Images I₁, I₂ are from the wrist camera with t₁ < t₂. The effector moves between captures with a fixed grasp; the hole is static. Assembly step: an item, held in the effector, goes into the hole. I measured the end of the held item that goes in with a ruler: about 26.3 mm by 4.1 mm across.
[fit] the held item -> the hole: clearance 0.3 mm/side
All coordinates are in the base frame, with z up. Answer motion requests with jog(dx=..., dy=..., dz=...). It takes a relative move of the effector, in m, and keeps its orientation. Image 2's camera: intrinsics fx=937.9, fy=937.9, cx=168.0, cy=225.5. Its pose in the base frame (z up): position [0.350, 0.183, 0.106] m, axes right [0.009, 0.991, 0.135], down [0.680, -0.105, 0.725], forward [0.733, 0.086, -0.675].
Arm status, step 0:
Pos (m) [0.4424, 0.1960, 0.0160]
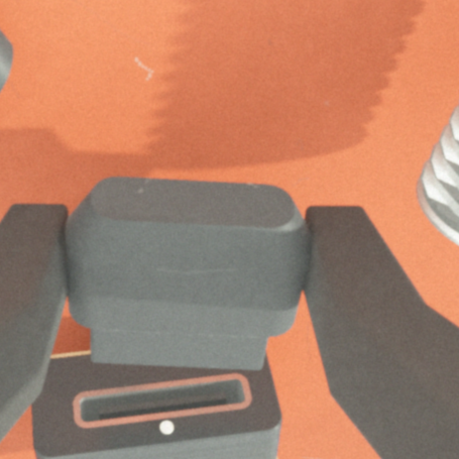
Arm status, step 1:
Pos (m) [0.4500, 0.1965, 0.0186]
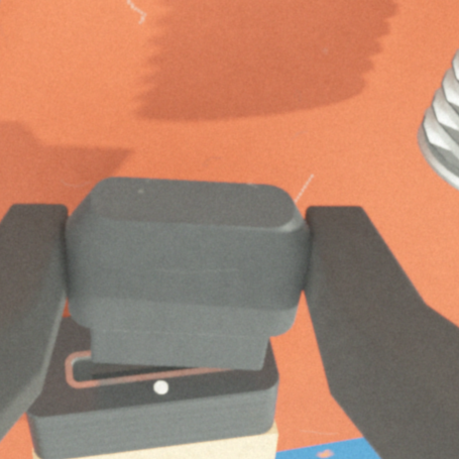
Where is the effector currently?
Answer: [0.4500, 0.1965, 0.0186]
